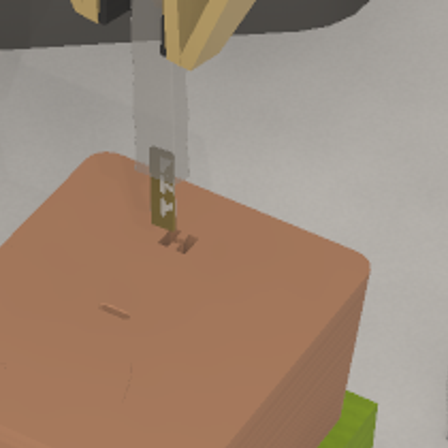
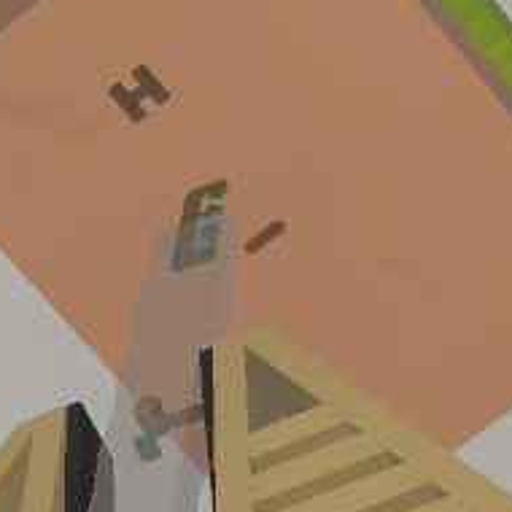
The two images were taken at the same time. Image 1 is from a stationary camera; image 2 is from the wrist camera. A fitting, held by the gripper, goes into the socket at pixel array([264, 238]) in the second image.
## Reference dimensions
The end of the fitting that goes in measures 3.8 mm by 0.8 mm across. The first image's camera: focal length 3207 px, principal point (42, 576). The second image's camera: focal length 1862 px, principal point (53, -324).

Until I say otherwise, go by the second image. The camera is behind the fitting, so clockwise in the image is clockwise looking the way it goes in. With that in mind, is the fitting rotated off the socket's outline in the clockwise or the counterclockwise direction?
It's rotated off in the clockwise direction.
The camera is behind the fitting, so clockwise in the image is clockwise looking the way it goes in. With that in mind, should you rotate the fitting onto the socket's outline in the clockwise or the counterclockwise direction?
Rotate it in the counterclockwise direction.
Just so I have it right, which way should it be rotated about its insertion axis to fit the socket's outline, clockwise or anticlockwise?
Anticlockwise
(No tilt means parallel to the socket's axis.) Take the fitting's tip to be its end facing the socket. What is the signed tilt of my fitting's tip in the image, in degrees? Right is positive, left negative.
12°
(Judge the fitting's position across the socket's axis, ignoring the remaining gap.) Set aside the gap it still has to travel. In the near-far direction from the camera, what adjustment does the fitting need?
Move it farther from the camera.
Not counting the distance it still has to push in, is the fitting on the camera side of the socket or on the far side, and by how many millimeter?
On the camera side, 9.3 mm.
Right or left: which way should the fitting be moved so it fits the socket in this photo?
right
